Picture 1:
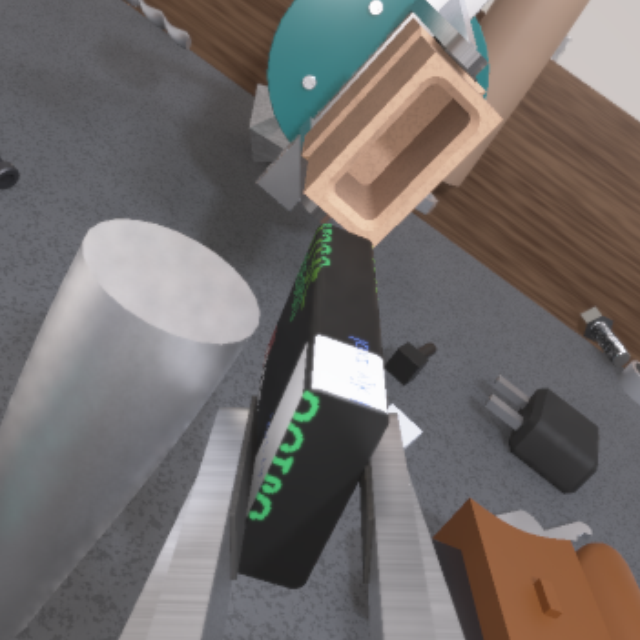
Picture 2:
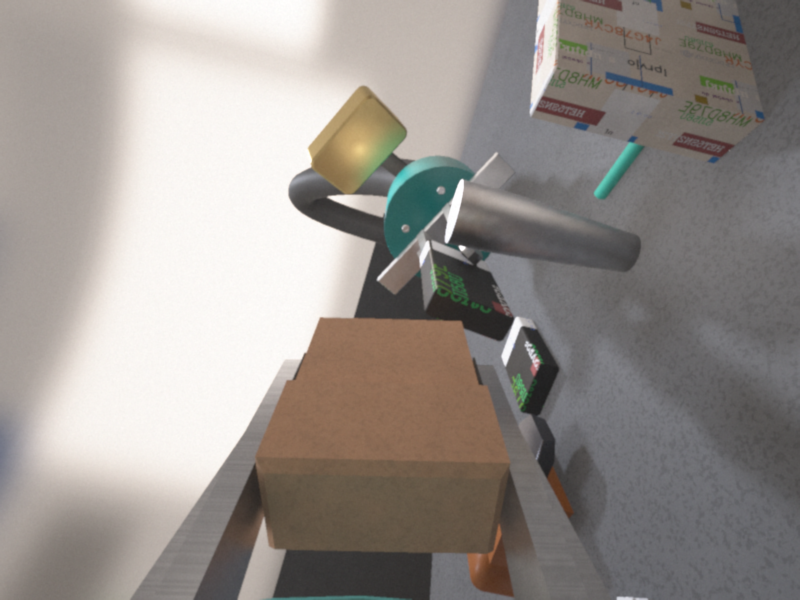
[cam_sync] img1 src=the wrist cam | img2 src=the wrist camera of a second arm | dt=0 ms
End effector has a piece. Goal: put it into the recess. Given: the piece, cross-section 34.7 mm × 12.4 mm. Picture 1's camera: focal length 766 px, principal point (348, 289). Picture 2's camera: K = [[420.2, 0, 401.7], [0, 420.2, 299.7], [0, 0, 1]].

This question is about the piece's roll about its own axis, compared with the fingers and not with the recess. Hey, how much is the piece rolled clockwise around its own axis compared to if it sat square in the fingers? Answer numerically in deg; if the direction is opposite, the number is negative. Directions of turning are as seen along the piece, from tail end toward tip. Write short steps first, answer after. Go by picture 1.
Across its tip, its midline runs from (290, 291) to (344, 310)
Square in the fingers, that would run from (288, 299) to (346, 301)
So it's rolled about 20° clockwise
So: +20
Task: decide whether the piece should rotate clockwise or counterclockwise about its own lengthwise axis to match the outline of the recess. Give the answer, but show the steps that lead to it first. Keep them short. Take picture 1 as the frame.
Across its tip, its midline runs from (290, 291) to (344, 310)
Matched to the recess, that would run from (295, 283) to (338, 318)
So it's rolled about 20° counterclockwise
So: clockwise
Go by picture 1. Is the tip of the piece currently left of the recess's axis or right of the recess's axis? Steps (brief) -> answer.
Tip at (317, 300), recess at (401, 156)
Gap along the axis ≈ 29.2 mm
Pushed straight in, it lands at (320, 250)
Its miss has a component of 87.5 px left
Scale that way ≈ 4.12 px/mm
Offset = 87.5 / 4.12 = 21.2 mm
So: left
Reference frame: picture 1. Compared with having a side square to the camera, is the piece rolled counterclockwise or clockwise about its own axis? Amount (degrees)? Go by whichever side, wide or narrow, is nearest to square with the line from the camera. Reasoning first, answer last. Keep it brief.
Across its tip, its midline runs from (290, 291) to (344, 310)
Square to the camera, that would run from (288, 298) to (346, 302)
So it's rolled about 18° clockwise
So: 18° clockwise
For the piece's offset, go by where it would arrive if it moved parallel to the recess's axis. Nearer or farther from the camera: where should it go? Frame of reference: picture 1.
nearer
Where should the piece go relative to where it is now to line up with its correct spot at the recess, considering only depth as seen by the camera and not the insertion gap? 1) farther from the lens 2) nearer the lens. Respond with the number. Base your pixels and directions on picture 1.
2
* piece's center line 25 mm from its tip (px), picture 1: (313, 359)
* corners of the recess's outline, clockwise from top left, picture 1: (435, 80), (475, 120), (370, 227), (329, 191)
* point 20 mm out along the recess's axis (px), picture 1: (408, 181)
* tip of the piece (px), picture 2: (470, 316)
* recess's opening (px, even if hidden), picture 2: (390, 349)
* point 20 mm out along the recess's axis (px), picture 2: (391, 320)
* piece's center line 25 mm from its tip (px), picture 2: (462, 290)
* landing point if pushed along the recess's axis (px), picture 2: (483, 356)
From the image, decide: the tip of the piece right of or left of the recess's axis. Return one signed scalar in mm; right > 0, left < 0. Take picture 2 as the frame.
+29.8
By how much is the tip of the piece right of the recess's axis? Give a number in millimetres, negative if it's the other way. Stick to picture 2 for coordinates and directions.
+29.8
